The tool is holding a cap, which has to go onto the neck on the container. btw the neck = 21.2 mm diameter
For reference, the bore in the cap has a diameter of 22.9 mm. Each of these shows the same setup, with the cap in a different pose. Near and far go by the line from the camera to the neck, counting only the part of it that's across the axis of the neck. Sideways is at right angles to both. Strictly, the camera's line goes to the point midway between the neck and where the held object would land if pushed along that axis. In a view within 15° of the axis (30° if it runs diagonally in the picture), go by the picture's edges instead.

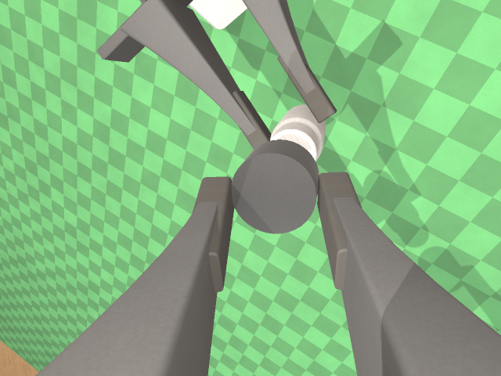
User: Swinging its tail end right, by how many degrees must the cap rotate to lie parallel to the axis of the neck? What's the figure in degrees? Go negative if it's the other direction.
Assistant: 0
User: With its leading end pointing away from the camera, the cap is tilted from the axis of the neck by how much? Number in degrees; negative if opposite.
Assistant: 0
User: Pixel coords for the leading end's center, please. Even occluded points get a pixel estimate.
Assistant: (280, 176)
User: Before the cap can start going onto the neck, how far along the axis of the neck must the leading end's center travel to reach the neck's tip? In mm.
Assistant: 29.1 mm

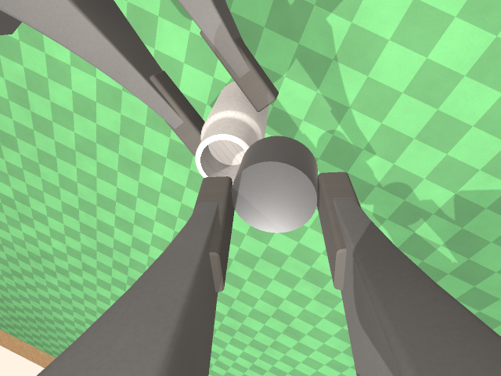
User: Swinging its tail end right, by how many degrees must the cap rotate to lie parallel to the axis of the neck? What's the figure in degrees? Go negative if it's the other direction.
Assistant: 4
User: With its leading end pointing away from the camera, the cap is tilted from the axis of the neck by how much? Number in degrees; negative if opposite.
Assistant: -2
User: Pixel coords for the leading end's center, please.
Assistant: (278, 170)
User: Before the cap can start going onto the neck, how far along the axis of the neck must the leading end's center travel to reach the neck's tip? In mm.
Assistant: 1.1 mm

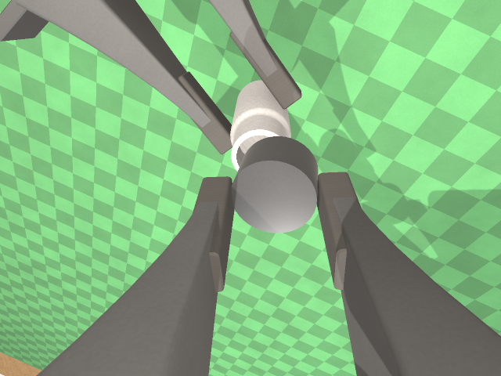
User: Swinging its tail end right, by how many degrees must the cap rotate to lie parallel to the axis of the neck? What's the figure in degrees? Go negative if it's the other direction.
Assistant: 8
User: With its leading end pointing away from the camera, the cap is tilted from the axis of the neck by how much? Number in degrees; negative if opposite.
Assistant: 0
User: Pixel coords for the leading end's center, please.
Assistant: (279, 171)
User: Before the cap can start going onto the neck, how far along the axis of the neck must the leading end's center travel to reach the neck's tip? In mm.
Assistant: 8.8 mm

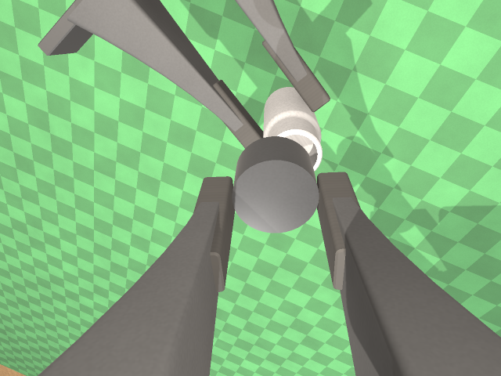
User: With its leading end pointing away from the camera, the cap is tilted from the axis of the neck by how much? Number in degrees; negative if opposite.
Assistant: -2
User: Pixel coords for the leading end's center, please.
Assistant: (274, 171)
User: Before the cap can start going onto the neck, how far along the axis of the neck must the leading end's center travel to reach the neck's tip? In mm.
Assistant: 15.8 mm

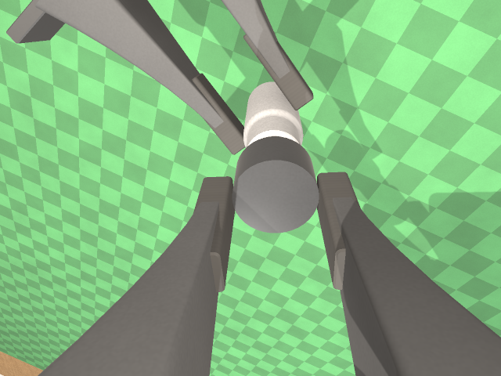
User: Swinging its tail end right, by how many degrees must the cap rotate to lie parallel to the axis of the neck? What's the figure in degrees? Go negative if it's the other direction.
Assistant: 0
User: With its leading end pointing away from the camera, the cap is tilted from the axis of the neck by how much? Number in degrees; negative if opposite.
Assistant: 0
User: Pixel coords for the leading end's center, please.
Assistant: (274, 171)
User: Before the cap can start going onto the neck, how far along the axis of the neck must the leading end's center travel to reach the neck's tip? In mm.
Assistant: 10.9 mm
